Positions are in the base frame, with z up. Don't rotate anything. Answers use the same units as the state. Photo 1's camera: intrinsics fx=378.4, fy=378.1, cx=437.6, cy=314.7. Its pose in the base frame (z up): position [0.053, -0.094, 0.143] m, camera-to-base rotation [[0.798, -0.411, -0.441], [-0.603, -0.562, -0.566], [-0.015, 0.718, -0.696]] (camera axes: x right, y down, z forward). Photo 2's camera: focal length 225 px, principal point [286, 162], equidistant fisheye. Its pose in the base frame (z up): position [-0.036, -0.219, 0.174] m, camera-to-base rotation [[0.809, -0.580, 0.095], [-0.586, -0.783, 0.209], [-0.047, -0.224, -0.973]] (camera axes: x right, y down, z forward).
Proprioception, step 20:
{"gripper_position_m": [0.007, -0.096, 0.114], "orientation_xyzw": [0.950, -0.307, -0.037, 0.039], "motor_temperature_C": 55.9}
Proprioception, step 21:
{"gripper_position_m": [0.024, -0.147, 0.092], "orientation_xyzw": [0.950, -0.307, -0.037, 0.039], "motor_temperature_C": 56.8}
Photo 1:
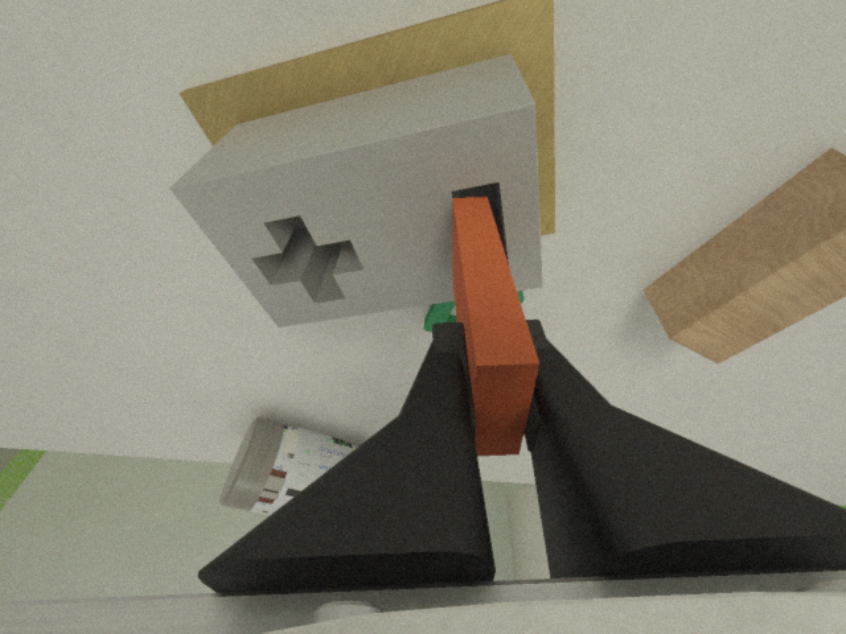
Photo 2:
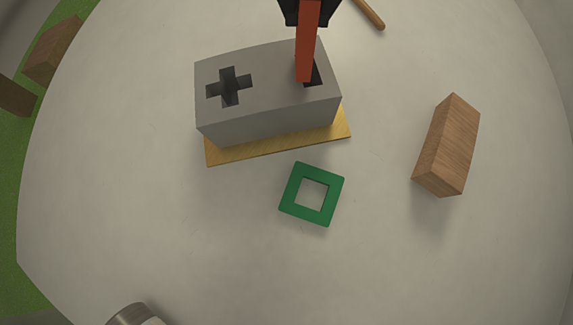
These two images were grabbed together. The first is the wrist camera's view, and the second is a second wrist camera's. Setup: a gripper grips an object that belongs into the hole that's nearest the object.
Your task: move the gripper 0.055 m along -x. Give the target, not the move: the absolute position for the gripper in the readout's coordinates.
[-0.031, -0.147, 0.092]

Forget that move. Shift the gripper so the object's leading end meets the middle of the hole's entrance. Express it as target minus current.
[0.004, -0.002, -0.003]
